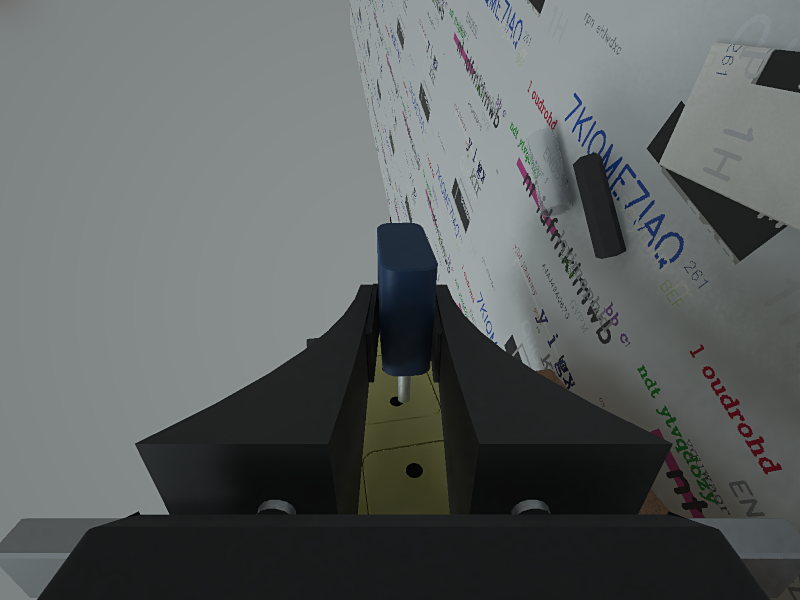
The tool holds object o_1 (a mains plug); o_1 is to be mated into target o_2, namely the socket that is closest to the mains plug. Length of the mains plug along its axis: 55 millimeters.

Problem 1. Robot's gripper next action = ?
Roll the mains plug 5° anticlockwise, as seen from its rear end. Move the mains plug 3.5 mm to the left and 3.8 mm further from the camera. Then guide it straight in.

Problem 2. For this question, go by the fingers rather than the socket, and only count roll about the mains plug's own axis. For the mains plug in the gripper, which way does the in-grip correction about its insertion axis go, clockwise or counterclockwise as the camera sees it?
clockwise

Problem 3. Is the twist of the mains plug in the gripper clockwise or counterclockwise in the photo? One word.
counterclockwise
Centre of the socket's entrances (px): [392, 383]
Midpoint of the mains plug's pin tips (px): [401, 380]
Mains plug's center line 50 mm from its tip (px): [404, 257]
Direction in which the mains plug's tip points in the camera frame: [-0.02, 0.85, 0.52]
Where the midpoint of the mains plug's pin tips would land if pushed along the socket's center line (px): [401, 390]
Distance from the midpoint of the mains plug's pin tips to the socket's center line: 5.1 mm
